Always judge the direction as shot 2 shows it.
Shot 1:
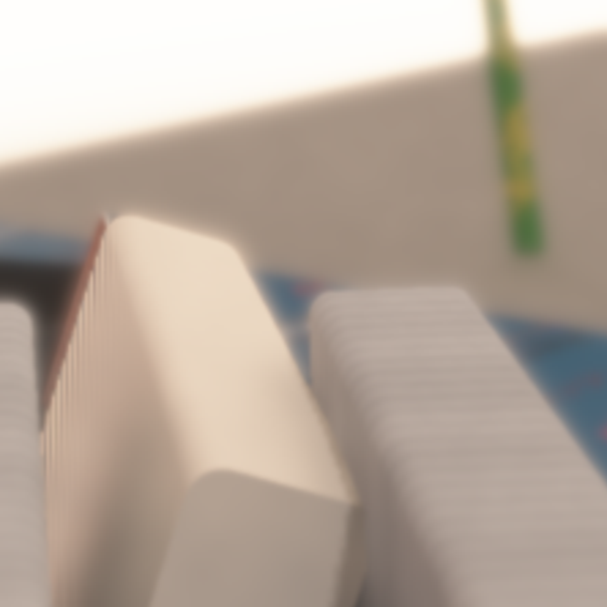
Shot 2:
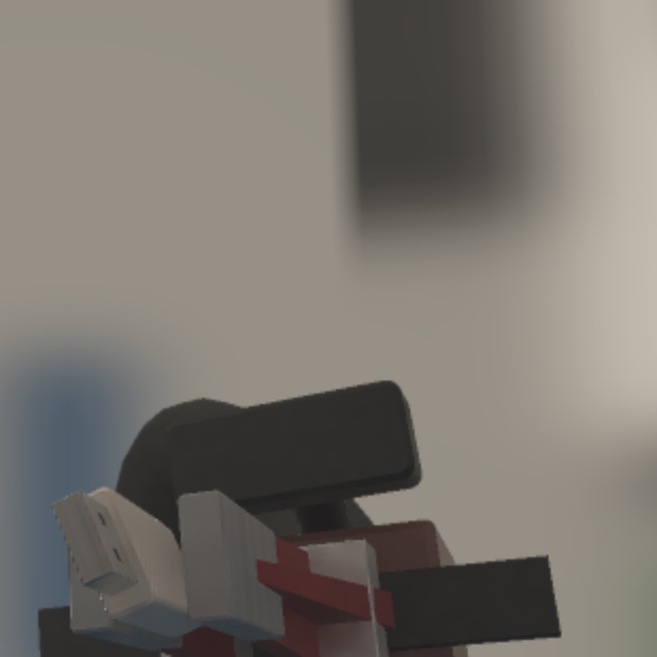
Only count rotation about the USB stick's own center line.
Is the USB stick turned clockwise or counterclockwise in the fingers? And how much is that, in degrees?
counterclockwise, 19°
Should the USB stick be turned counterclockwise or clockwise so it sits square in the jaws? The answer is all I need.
clockwise
